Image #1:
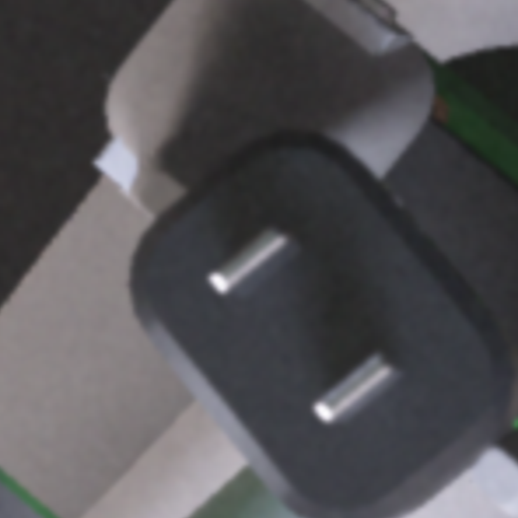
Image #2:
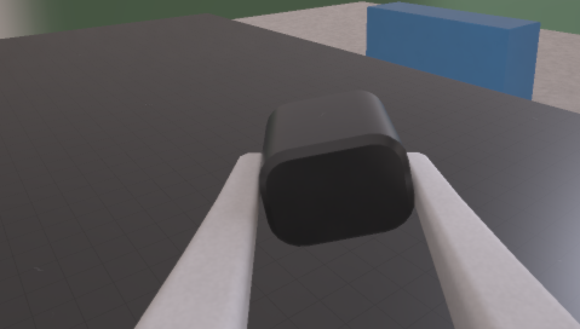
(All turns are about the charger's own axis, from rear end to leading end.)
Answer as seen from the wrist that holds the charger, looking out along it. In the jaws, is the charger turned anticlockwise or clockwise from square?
Anticlockwise
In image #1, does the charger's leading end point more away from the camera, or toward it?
Toward
